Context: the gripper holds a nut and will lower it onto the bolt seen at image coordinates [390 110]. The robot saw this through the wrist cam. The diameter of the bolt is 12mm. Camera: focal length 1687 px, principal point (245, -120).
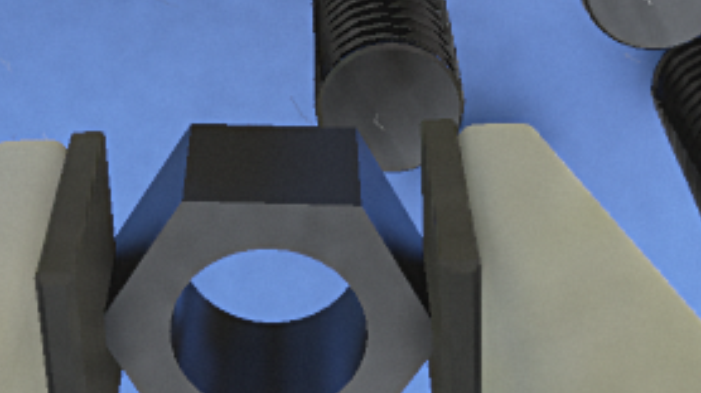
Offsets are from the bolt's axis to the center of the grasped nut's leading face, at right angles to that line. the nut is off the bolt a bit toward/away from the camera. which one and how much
away, 1 mm

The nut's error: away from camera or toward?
Away from the camera.

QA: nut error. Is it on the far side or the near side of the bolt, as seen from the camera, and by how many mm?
Far side, 1 mm

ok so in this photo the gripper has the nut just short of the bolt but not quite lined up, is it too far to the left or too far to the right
too far to the left

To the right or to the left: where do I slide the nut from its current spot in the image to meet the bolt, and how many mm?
To the right, 9 mm
